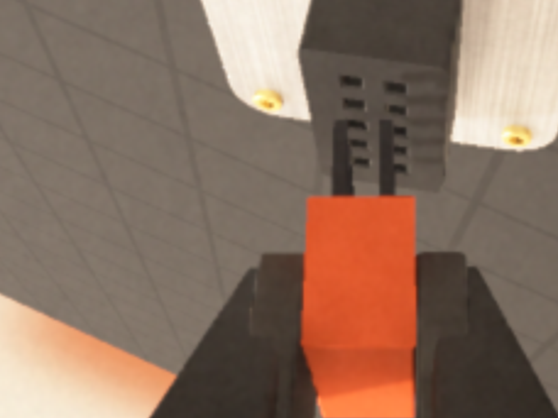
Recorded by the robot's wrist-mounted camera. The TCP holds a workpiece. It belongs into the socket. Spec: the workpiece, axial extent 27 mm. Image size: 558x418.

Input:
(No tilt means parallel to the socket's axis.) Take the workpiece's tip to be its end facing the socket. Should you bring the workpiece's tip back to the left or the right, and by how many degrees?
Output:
The right, 9.6°
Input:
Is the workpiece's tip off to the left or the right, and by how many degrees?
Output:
The left, 9.6°
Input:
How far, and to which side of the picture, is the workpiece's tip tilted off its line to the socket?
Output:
9.6° to the left
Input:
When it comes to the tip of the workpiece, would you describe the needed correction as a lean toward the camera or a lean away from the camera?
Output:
Toward
